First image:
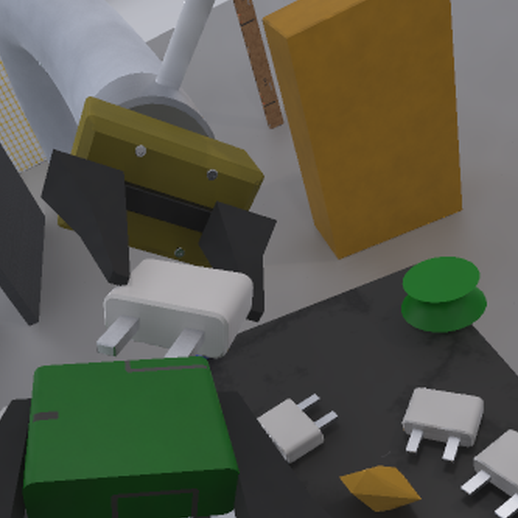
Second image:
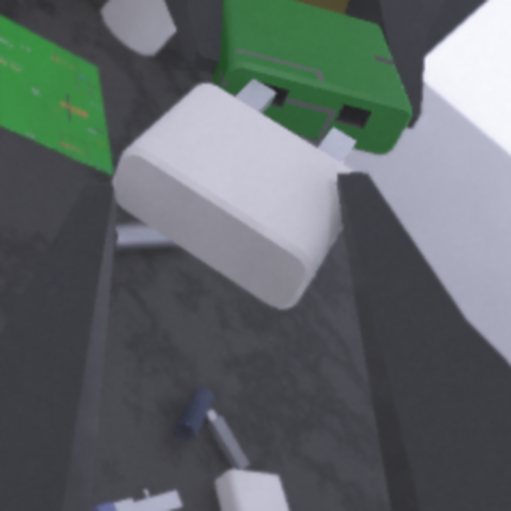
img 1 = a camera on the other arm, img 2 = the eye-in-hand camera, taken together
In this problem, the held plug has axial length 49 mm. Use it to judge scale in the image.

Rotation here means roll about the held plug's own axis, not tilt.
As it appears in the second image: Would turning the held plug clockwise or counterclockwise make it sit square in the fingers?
Counterclockwise
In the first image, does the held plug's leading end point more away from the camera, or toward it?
Toward
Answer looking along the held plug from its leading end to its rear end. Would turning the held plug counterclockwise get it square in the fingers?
No
